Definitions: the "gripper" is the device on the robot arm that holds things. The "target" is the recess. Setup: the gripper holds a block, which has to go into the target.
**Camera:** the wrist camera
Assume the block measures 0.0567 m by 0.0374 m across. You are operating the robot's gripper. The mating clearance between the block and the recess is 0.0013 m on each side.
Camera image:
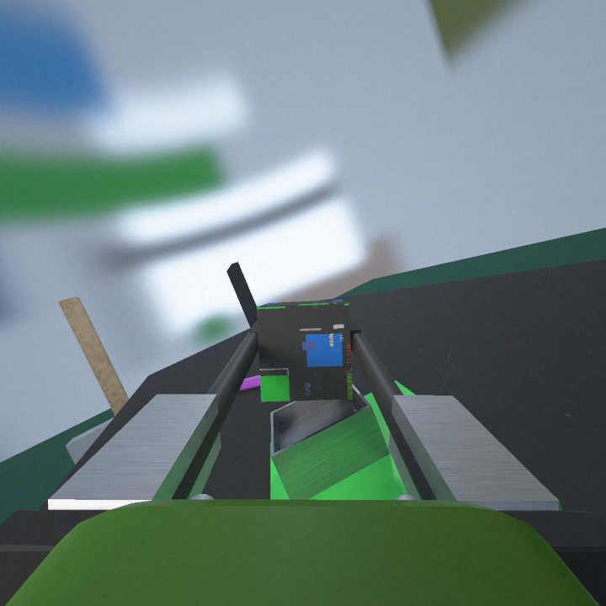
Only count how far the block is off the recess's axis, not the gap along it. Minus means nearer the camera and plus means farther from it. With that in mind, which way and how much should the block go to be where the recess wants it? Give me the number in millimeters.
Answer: -9.6 mm
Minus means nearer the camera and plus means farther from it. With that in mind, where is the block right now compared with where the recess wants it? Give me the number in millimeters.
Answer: +9.6 mm
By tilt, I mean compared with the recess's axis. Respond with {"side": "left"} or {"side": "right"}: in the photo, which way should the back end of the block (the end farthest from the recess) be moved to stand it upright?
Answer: {"side": "left"}
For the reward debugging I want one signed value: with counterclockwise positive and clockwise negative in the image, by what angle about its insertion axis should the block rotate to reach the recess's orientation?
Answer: 11°
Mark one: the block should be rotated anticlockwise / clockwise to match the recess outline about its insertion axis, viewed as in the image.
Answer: anticlockwise
